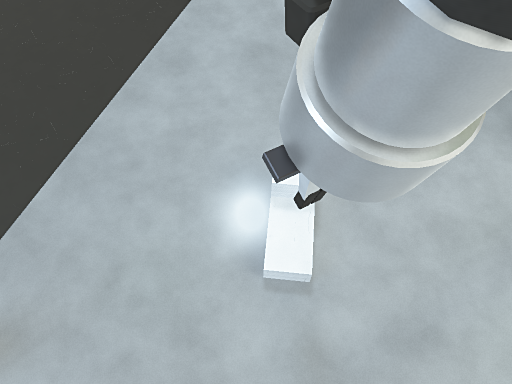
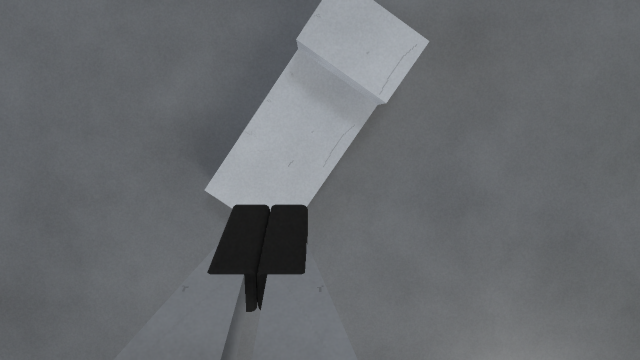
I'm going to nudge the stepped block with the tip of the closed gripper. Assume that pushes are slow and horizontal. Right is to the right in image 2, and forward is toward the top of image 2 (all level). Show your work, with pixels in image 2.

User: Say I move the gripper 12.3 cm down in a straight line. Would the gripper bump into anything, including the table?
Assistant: Path of the gripper's tip: [270, 221] to [292, 166]
Height above the table: 9.5 cm to -2.9 cm
After 7.7 cm, a finger hits the stepped block at [306, 188].
Answer: Yes
